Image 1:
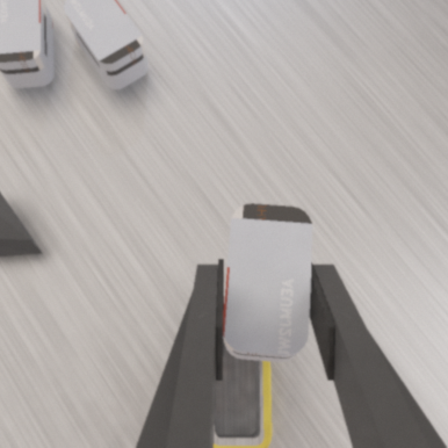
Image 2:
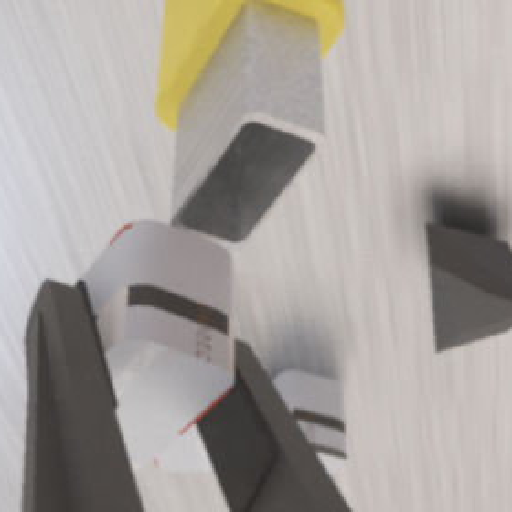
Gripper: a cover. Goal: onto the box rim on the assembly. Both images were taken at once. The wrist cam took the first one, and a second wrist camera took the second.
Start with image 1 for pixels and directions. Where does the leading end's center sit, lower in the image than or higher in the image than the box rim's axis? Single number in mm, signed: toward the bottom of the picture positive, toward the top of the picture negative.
-20.6

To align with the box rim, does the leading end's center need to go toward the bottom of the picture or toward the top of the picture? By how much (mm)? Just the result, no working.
20.6 mm down

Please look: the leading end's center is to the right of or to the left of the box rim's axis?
Right

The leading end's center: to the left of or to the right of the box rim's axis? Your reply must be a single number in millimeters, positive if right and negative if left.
6.4

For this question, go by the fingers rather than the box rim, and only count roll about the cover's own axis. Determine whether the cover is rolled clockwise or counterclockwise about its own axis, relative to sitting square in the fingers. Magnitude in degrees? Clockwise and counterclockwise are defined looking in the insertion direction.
5° clockwise

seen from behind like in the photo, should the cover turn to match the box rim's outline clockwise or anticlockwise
anticlockwise

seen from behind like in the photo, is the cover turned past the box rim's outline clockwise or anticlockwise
clockwise

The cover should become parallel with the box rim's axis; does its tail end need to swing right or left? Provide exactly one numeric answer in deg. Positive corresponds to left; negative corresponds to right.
-1

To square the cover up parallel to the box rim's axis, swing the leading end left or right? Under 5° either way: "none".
none
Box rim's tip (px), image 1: (237, 386)
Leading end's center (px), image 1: (264, 292)
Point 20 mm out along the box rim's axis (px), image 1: (239, 383)
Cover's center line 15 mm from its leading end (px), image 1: (267, 281)
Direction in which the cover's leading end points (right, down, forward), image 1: [0.01, 0.37, 0.93]
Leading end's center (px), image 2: (137, 292)
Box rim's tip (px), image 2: (243, 185)
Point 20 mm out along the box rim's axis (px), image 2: (242, 296)
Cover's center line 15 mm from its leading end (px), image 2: (131, 375)
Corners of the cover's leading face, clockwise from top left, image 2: (134, 209), (246, 253), (140, 362), (41, 326)
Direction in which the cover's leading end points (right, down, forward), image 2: [0.15, -0.76, 0.63]
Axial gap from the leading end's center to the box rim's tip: 6.4 mm
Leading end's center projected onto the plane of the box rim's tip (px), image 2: (140, 259)
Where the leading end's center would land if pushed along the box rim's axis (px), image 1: (263, 296)
